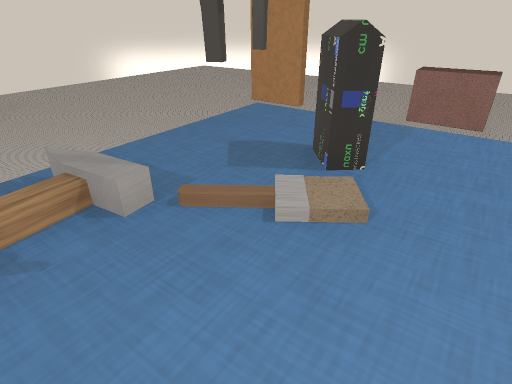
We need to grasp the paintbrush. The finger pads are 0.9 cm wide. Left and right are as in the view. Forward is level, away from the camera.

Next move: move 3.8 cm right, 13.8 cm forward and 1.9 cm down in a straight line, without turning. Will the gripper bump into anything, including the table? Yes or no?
No
